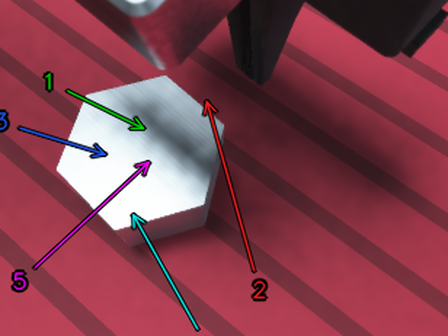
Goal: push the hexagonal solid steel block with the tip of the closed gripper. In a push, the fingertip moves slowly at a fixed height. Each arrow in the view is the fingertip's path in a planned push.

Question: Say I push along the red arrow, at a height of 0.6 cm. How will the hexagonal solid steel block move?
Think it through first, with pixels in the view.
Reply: The push goes from (254, 271) to (207, 101).
In the view, it goes mostly up.
The center of mass is at (147, 161). Projected to the push's height, it's at (149, 169).
The push's line passes right of the center of mass.
Pushing up, right of the center of mass, turns it counterclockwise.
Answer: It slides, and turns counterclockwise by about 25° (seen from above).
